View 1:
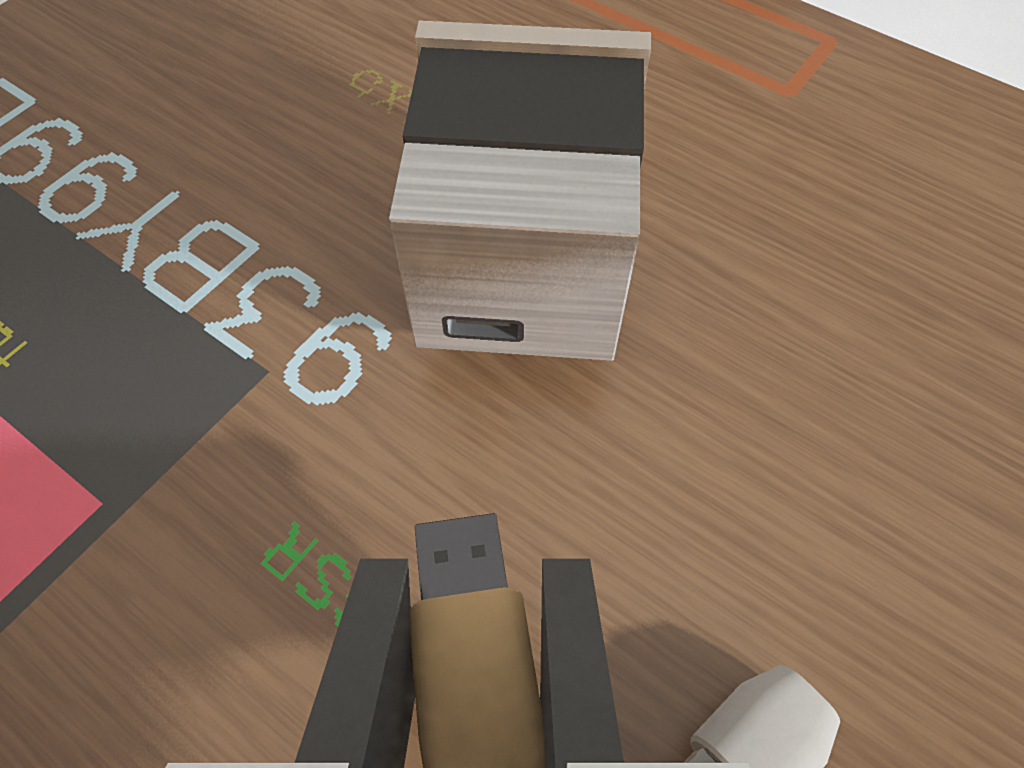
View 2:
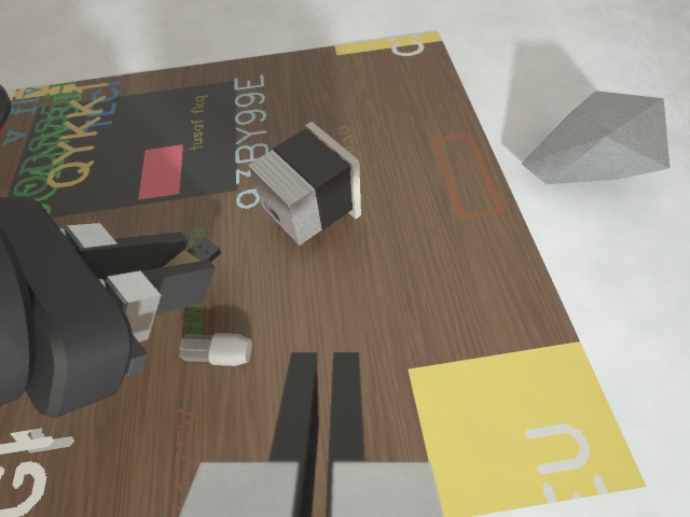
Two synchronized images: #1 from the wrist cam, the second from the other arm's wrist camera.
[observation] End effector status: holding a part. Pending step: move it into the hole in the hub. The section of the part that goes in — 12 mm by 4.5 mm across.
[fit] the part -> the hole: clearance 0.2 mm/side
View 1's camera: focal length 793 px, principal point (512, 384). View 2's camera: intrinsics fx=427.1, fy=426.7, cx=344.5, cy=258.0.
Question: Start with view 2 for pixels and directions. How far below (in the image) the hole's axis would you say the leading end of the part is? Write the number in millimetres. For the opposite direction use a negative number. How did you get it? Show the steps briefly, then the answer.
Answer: Leading end at (212, 245), hole at (272, 211)
Gap along the axis ≈ 37.2 mm
Pushed straight in, it lands at (270, 207)
Its miss has a component of 4.4 px up in the image
Scale that way ≈ 1.84 px/mm
Offset = 4.4 / 1.84 = 2.4 mm
Final answer: -2.4
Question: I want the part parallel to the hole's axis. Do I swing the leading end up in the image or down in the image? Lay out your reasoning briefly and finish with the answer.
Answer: Leading end at (212, 245)
10 mm back along its center line: (198, 257)
If it were straight, that would be at (196, 255)
The difference has a component of 2.3 px down in the image
At about 1.98 px/mm, that's 2.3 / 1.98 = 1.2 mm
Its tail end leans asin(1.2 / 10) = 7° that way, so its leading end points up in the image
Final answer: down
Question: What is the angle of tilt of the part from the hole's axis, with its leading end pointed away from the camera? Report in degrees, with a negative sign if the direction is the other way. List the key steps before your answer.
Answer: If it were straight, the part would be seen about 86° from end-on
It's seen about 73° from end-on
Its tail end leans 86 - 73 = 13° closer to the camera, so its leading end points farther from the camera
Final answer: +13
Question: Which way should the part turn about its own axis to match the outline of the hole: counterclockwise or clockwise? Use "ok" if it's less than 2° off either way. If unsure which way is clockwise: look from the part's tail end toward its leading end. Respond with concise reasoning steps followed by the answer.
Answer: Across its leading end, its midline runs from (204, 239) to (220, 250)
Matched to the hole, that would run from (204, 239) to (220, 250)
So it's rolled about 0°
Final answer: ok
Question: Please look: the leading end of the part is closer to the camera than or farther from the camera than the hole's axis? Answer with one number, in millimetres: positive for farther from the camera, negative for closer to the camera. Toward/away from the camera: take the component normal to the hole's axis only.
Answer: -2.9
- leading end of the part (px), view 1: (456, 524)
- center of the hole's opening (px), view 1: (483, 329)
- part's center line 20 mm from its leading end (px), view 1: (473, 660)
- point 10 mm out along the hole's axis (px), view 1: (477, 378)
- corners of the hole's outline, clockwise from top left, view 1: (447, 318), (518, 323), (518, 339), (449, 334)
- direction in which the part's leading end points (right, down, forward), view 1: [-0.15, -0.80, 0.58]
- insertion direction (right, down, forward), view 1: [0.08, -0.86, 0.50]
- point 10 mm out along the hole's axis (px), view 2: (257, 221)
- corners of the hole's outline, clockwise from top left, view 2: (265, 202), (277, 215), (279, 220), (266, 207)
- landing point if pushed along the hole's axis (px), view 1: (481, 316)
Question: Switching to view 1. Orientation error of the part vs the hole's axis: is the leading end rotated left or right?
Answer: left
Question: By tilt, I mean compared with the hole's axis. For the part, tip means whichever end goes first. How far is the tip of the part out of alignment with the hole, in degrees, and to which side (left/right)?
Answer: 13 degrees, left
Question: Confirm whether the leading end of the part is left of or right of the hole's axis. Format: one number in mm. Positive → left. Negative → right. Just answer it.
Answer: +0.5
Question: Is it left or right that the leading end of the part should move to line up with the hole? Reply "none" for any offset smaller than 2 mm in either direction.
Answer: none
